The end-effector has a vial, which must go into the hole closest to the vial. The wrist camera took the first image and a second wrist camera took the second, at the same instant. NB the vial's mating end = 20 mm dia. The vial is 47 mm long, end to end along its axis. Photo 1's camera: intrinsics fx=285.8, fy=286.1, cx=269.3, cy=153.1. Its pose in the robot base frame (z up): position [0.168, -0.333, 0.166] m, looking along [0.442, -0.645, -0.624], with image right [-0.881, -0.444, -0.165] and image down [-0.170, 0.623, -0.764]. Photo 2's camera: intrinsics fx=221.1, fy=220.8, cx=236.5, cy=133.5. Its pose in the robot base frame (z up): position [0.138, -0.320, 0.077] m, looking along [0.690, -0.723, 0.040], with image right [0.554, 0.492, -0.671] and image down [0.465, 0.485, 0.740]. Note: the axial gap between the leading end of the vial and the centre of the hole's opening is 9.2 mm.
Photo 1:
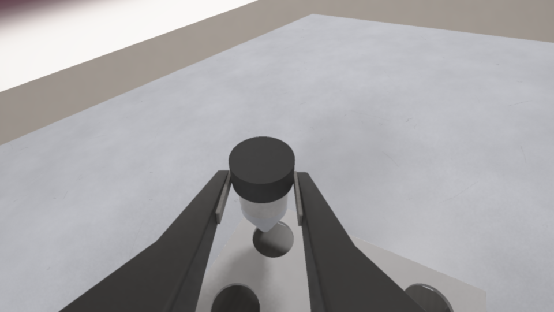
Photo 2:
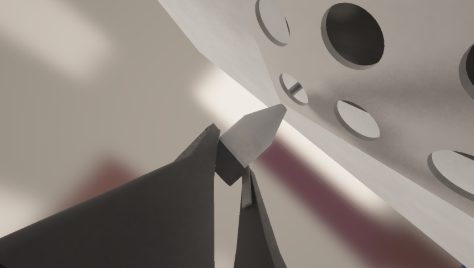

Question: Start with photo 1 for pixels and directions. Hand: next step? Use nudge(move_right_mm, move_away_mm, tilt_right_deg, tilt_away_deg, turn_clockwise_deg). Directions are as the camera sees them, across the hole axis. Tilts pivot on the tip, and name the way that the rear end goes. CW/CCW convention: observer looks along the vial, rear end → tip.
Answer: nudge(3.9, -0.1, 2, 0, 0)
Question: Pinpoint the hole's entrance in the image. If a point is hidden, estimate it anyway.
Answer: [273, 237]
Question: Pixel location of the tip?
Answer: [265, 227]
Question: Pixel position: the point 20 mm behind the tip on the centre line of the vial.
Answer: [264, 202]
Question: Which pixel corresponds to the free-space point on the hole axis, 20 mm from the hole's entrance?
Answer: [274, 214]
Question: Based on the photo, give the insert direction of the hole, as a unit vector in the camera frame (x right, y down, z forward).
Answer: [-0.01, 0.71, 0.70]
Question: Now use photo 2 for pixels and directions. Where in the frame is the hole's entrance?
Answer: [293, 90]
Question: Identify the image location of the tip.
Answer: [283, 107]
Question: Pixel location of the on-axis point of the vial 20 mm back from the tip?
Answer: [254, 132]
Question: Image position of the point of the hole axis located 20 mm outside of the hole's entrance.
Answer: [263, 114]
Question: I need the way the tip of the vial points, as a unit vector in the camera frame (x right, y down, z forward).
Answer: [0.75, -0.66, 0.09]
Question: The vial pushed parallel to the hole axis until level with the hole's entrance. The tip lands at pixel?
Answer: [296, 96]
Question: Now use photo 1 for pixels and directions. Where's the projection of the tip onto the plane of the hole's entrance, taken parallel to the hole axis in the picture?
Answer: [265, 237]
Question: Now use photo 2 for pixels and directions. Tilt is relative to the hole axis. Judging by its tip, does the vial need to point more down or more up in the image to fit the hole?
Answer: down
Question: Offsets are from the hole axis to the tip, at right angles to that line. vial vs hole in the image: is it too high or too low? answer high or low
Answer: low
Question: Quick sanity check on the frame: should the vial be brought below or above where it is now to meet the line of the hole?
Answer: Above
